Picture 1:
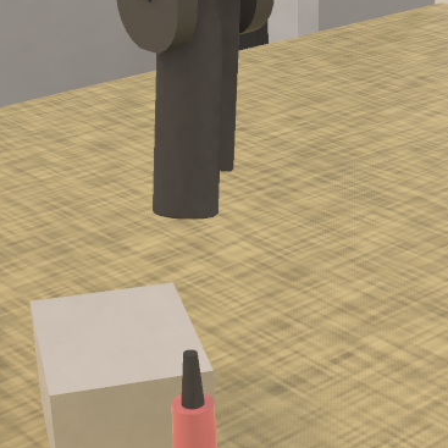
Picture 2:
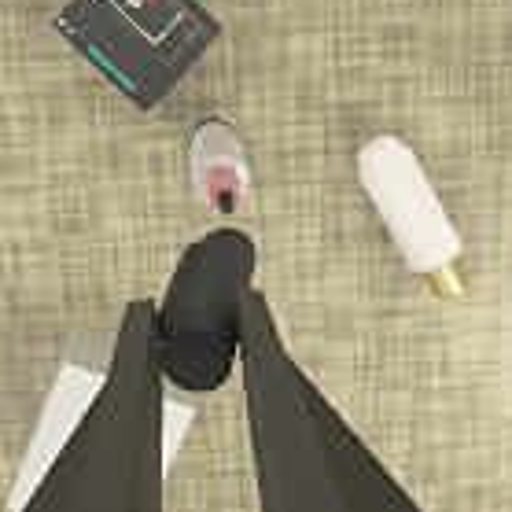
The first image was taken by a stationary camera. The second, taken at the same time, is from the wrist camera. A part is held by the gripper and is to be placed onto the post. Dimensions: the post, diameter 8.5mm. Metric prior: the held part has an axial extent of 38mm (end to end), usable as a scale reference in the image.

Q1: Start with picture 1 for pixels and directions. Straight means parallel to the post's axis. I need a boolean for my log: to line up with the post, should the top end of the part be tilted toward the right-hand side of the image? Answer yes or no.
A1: no
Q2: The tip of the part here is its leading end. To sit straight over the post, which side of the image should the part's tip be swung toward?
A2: Right
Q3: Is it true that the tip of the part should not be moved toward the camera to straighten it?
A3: Yes
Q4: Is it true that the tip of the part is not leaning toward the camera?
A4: No
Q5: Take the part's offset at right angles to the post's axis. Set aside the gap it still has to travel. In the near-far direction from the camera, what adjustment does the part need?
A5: Move it nearer the camera.
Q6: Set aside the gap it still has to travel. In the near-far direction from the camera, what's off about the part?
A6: It's too far from the camera.
